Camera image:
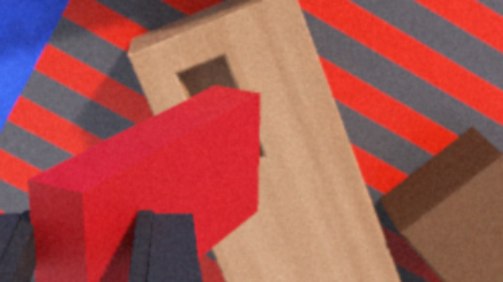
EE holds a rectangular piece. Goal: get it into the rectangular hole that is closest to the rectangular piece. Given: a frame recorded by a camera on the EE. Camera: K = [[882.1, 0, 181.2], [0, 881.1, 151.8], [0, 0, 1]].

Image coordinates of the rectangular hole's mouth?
(221, 116)

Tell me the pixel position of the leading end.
(236, 149)

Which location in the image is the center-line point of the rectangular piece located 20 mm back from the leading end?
(174, 189)

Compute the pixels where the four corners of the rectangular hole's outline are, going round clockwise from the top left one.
(176, 74), (224, 55), (264, 157), (218, 174)

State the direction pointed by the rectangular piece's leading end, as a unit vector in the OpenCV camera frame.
[0.52, -0.31, 0.80]

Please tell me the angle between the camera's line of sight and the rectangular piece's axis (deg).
34

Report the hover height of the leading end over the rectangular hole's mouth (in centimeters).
2.8

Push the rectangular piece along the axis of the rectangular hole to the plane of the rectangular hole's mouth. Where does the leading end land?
(227, 105)

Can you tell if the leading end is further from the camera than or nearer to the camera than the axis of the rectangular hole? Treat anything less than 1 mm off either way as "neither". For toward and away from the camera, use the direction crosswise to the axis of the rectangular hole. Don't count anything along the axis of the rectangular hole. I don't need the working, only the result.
Nearer

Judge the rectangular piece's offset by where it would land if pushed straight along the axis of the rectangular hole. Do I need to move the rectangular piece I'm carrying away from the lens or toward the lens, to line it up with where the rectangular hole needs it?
I need to move it away from the lens.

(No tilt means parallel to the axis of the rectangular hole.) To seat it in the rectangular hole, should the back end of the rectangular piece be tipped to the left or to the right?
right

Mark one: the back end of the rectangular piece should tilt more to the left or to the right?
right

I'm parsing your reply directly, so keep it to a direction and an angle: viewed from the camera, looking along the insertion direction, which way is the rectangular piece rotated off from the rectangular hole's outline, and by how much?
clockwise 22°

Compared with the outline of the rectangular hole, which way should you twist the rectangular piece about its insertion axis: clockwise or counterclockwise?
Twist it counterclockwise.
